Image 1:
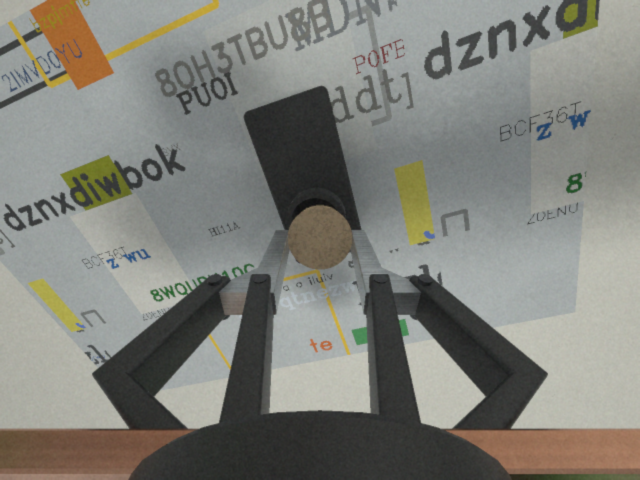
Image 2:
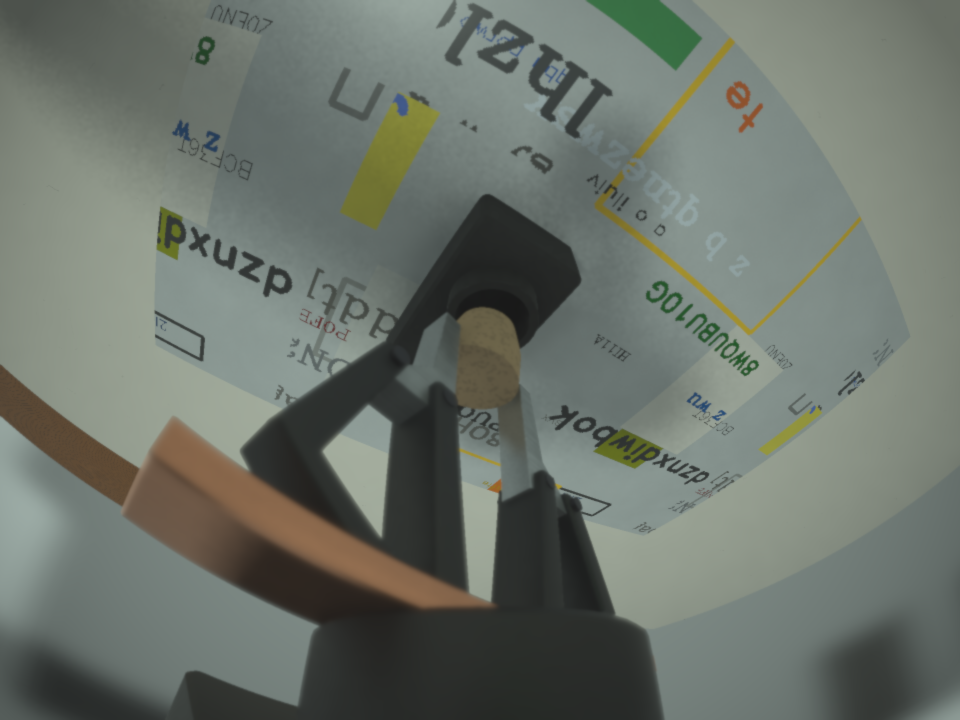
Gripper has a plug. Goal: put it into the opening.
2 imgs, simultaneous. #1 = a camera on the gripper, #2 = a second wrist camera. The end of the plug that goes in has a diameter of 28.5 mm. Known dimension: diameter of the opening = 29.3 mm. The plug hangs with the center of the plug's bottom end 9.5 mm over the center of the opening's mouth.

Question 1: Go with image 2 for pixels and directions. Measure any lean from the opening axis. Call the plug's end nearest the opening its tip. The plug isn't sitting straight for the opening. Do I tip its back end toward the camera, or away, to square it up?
Toward

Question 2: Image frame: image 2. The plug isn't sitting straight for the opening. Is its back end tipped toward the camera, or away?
Away

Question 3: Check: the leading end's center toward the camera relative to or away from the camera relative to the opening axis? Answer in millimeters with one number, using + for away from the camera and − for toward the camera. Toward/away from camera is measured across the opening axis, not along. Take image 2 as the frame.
-2.3

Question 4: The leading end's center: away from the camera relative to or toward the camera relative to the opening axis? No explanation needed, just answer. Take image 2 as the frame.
Toward

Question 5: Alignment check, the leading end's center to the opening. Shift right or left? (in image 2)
Right

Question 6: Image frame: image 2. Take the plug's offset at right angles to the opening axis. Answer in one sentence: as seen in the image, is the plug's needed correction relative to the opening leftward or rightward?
Its needed correction is rightward.

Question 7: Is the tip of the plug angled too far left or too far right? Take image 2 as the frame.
Too far right
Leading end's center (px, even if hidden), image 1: (319,228)
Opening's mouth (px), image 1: (315,222)
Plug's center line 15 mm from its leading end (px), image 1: (319,234)
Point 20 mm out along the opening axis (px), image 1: (312,235)
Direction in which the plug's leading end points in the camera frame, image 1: [0.00, -0.26, 0.97]
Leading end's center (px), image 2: (486,331)
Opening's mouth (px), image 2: (492,321)
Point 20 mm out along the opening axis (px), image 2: (491,354)
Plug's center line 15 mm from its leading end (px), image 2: (478,359)
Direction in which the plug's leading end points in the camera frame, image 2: [0.19, -0.69, 0.70]
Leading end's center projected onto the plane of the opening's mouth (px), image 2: (486,316)
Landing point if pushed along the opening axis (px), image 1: (320,222)

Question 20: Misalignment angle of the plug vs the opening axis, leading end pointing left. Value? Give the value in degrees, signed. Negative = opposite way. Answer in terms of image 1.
2

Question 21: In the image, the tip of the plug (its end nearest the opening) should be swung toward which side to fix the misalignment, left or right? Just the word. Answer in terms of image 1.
right
